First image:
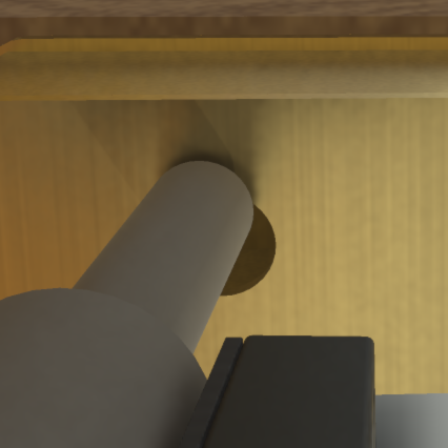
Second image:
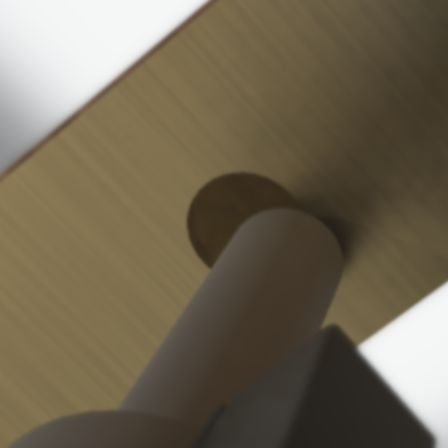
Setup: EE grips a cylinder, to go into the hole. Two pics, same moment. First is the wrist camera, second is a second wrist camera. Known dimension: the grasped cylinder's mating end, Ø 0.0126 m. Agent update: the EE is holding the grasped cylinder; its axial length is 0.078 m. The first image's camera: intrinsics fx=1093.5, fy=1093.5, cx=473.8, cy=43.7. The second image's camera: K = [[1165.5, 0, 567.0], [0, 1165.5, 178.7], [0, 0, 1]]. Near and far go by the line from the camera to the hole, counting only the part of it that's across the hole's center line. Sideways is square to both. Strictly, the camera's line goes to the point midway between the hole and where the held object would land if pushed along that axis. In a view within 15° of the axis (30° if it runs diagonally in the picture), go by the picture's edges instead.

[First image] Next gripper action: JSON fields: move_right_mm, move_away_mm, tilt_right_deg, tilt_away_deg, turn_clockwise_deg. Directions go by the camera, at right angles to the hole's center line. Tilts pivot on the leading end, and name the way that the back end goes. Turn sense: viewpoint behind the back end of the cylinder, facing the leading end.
{"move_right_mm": 3.9, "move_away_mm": 3.9, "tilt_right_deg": 2, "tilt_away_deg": 1, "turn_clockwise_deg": 0}
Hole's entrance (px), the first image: (220, 245)
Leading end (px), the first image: (200, 211)
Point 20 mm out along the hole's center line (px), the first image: (189, 318)
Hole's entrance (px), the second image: (247, 229)
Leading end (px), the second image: (286, 261)
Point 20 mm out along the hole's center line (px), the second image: (188, 307)
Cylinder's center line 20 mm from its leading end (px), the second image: (240, 347)
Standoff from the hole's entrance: 2.0 mm
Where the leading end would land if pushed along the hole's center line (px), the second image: (290, 254)
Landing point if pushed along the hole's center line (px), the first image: (203, 205)
